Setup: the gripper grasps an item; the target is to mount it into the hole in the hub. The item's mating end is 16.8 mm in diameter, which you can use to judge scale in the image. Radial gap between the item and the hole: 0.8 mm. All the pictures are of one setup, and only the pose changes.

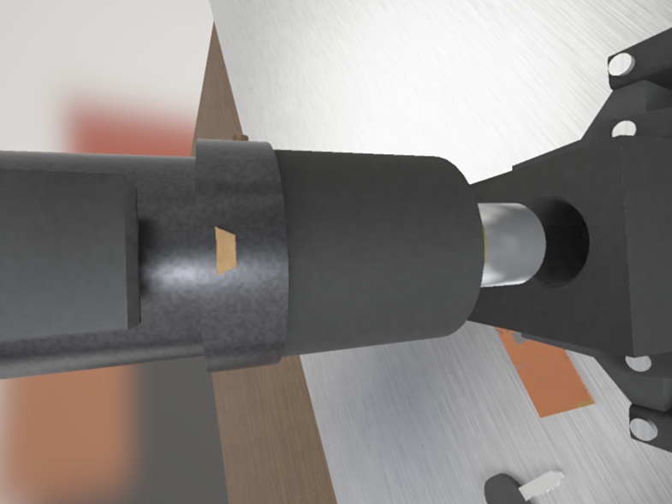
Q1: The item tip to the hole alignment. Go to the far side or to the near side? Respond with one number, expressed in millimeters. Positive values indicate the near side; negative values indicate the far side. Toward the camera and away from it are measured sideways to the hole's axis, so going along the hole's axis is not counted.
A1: 0.0

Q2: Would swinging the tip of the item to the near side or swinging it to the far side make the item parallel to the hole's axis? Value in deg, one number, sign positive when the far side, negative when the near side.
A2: 0.0

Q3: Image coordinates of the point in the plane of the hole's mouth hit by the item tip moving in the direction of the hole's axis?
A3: (547, 242)

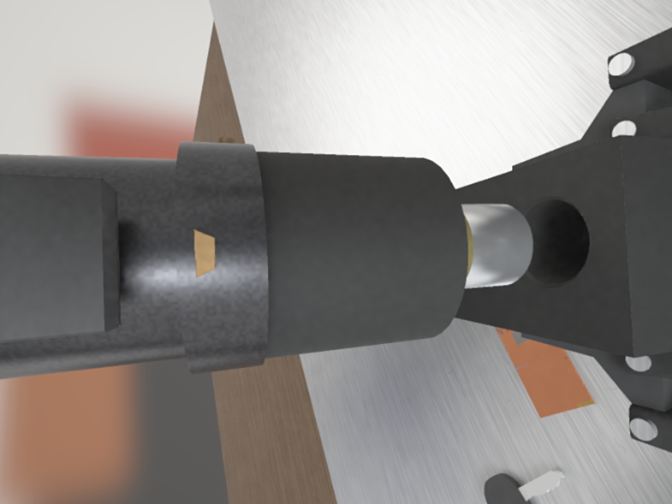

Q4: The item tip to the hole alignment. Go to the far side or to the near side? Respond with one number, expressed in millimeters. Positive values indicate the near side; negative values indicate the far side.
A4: 0.8

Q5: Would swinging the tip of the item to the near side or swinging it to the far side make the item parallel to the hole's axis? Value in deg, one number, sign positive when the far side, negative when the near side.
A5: 0.2

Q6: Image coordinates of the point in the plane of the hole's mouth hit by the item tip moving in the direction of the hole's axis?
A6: (544, 242)
